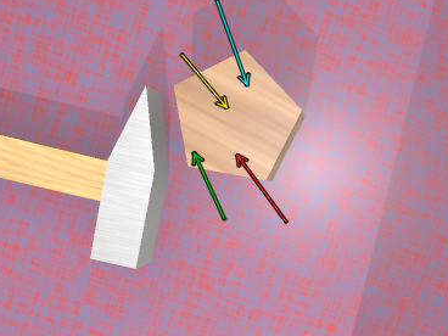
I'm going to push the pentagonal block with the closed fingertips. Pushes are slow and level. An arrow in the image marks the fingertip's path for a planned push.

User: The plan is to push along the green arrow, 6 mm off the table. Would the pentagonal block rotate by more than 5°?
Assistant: Yes.

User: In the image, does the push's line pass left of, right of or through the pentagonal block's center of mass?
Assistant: Left of it

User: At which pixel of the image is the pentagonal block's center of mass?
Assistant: (240, 122)

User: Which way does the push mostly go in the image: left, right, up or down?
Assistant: up
